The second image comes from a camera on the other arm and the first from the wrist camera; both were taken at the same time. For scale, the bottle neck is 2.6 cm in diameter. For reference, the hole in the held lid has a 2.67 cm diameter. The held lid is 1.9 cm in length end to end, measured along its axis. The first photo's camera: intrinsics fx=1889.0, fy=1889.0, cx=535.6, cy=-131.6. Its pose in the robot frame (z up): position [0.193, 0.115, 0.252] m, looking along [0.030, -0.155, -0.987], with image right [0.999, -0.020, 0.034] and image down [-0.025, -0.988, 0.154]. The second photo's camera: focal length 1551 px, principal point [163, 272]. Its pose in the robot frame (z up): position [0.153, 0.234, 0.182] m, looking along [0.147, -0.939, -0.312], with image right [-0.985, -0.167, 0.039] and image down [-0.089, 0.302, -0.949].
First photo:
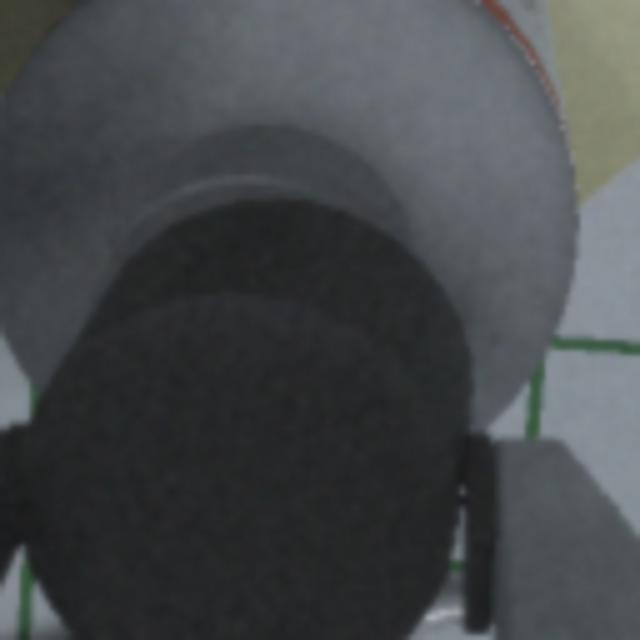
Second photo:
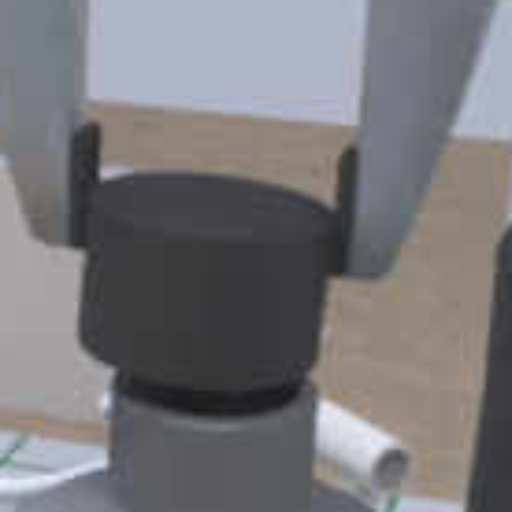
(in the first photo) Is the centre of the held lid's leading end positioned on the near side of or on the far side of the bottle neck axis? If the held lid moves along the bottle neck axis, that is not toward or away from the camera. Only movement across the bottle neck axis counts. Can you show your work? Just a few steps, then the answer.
The first photo: leading end at [279, 383], bottle neck at [247, 334]
The second photo: leading end at [197, 345], bottle neck at [214, 383]
Let g be the gap along the axis, d the offset away from the first photo's camera, and s the offset to the right in the first photo
s ≈ 3.3 mm
In the first photo it looks 2.9 mm out along the axis: 0.4 g + 0.92 d - 0.02 s = 2.9
In the second photo it looks 4.6 mm out along the axis: 0.93 g + 0.35 d + 0.15 s = 4.6
Solving: g = 3.8 mm, d = 1.6 mm
Final answer: far side
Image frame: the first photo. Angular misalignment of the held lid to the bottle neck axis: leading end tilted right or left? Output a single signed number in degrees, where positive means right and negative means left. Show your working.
Leading end at [279, 383]
10 mm back along its center line: [257, 444]
If it were straight, that would be at [265, 442]
The difference has a component of 6.9 px left
At about 13.87 px/mm, that's 6.9 / 13.87 = 0.5 mm
Its back end leans asin(0.5 / 10) = 3° that way, so its leading end points right
Final answer: 3
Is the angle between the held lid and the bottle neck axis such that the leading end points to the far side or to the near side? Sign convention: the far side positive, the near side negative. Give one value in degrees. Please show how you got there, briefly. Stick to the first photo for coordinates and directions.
Leading end at [279, 383]
10 mm back along its center line: [257, 444]
If it were straight, that would be at [265, 442]
The difference has a component of 4.3 px to the far side
At about 13.06 px/mm, that's 4.3 / 13.06 = 0.3 mm
Its back end leans asin(0.3 / 10) = 2° that way, so its leading end points to the near side
Final answer: -2
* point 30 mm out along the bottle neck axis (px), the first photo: [192, 522]
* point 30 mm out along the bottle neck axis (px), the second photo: [227, 150]
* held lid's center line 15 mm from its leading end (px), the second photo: [210, 232]
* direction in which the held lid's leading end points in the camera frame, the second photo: [-0.10, 0.95, 0.30]
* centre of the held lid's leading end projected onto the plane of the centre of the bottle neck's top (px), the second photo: [195, 374]
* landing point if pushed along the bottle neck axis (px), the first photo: [284, 362]
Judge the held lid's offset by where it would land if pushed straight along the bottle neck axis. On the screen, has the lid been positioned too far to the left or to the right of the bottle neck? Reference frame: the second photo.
It has been positioned too far to the left.
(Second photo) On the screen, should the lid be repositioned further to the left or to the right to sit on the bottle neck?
It should be repositioned further to the right.
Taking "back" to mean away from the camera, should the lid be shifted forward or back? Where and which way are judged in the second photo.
forward
